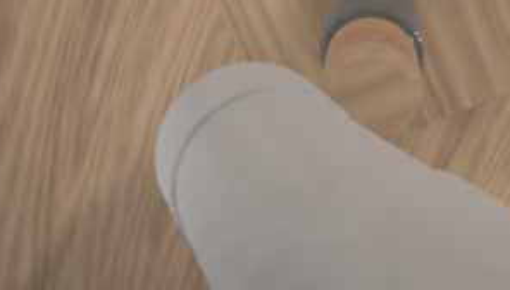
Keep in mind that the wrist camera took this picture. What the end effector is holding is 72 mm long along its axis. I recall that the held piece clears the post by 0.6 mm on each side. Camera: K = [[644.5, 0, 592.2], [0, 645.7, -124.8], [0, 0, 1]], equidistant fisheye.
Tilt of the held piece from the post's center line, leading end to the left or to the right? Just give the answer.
Left
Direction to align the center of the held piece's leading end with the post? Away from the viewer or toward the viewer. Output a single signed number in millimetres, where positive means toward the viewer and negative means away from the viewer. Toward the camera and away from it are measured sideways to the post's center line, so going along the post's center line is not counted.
6.0
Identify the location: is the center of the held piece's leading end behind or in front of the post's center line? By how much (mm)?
6.0 mm behind
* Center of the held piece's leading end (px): [249, 155]
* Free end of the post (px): [371, 94]
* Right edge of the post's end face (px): [410, 103]
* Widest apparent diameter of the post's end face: 79 px
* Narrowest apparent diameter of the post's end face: 72 px
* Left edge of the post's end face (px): [333, 86]
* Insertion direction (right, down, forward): [-0.32, -0.07, 0.95]
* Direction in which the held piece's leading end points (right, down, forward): [-0.74, -0.08, 0.66]
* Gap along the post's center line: 17.0 mm
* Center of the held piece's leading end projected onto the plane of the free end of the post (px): [267, 105]
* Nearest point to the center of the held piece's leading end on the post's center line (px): [372, 143]
